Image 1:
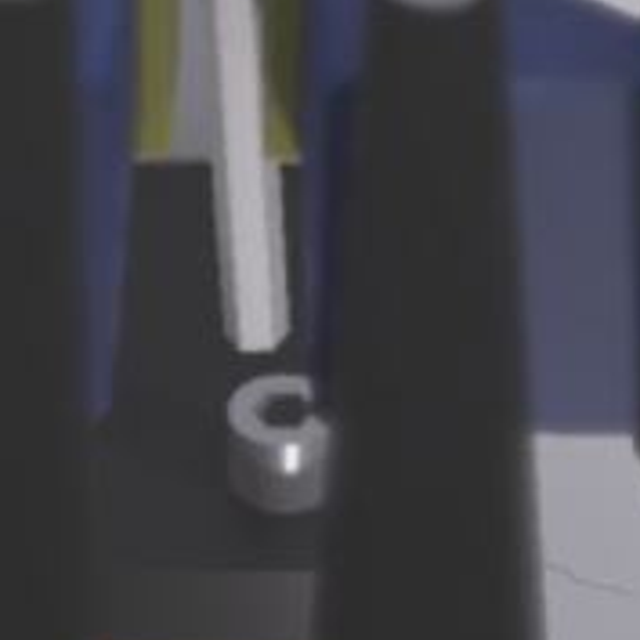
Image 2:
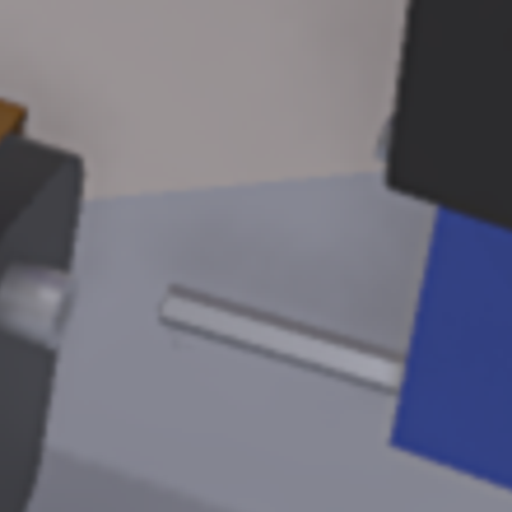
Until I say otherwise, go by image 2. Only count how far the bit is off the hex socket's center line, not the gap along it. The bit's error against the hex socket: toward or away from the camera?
Toward
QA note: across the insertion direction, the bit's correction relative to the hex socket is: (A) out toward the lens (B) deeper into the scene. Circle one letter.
B
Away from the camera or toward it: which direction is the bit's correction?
Away from the camera.
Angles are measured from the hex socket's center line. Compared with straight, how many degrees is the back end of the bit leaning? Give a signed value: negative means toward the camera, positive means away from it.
+2°
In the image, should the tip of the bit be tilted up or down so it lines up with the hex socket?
up
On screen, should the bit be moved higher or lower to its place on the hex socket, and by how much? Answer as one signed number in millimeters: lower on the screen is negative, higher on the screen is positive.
-4.6 mm
